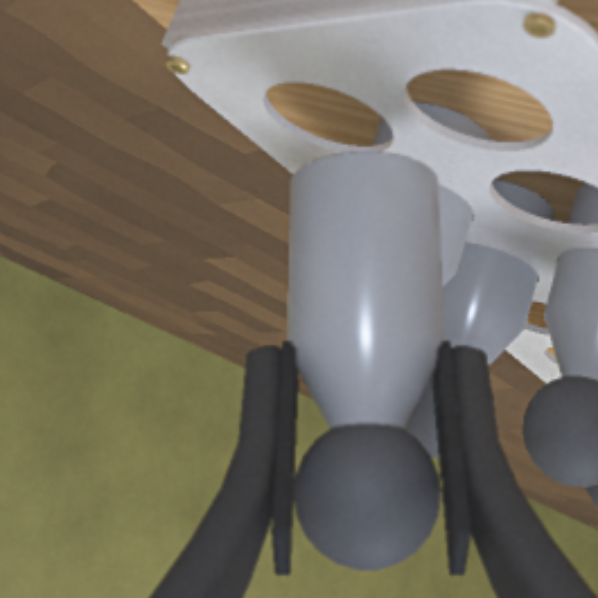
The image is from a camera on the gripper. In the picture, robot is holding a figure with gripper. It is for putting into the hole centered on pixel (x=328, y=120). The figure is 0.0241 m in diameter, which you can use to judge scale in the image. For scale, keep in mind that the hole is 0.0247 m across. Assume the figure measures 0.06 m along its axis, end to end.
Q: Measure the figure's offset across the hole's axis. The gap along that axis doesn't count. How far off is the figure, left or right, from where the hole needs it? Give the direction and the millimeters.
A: 9.3 mm right
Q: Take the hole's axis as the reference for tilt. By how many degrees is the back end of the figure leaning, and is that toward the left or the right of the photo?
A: 17°, toward the right.
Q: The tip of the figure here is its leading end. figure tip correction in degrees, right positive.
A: 17
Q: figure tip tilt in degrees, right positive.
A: -17
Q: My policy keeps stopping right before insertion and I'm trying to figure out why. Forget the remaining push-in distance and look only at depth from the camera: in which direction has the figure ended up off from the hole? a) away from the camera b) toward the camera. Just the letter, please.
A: b
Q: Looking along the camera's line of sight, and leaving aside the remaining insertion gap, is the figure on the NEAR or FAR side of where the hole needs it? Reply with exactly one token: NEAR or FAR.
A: NEAR
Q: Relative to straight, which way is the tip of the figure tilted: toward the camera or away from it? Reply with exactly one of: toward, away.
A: away
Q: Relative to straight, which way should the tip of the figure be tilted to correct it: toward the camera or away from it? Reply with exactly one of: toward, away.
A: toward
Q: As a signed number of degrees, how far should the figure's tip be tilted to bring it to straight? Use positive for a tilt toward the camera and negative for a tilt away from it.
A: +3°
